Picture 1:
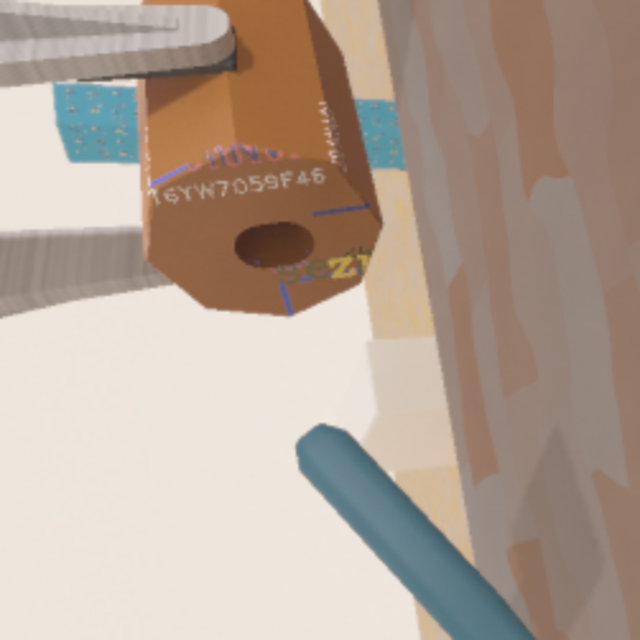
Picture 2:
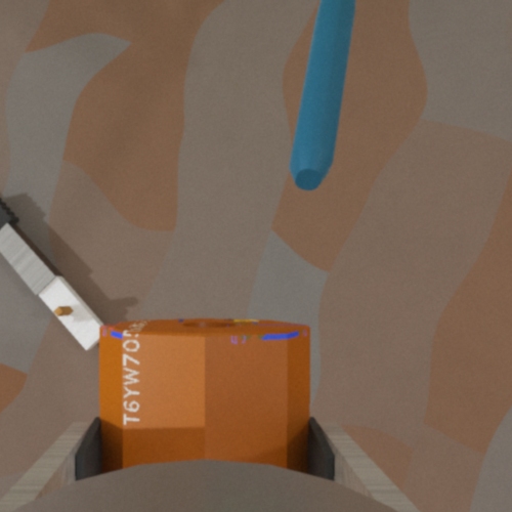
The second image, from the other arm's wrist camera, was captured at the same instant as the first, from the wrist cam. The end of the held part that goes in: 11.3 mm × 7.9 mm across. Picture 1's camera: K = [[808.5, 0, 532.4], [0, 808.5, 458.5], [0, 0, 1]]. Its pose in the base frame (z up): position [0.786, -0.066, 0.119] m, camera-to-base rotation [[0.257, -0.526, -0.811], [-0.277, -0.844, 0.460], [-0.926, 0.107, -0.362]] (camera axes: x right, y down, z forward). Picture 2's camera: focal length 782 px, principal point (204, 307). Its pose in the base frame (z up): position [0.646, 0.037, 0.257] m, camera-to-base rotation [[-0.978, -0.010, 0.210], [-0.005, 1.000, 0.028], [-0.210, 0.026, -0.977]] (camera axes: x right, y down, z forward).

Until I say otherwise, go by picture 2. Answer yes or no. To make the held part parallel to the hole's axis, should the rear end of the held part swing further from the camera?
no
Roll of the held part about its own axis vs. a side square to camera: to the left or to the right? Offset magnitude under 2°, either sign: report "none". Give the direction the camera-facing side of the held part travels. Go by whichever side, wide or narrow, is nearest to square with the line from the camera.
right
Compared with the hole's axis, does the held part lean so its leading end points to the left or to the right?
left
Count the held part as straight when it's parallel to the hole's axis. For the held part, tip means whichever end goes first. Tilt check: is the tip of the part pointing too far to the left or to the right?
left
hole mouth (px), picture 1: (275, 245)
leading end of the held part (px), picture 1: (309, 435)
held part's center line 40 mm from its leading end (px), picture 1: (458, 597)
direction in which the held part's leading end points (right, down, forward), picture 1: [-0.69, -0.71, 0.14]
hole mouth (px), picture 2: (209, 324)
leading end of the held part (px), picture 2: (308, 179)
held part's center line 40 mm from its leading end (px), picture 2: (332, 34)
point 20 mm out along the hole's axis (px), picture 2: (209, 223)
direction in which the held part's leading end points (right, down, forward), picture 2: [-0.19, 0.87, -0.46]
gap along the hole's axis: 28.3 mm
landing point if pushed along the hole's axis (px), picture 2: (307, 324)
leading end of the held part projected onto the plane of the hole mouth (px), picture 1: (291, 316)
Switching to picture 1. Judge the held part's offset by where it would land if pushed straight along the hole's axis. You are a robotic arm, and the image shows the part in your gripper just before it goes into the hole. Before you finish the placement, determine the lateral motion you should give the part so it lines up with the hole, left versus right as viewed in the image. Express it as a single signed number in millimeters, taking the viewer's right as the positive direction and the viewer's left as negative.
-1.0 mm
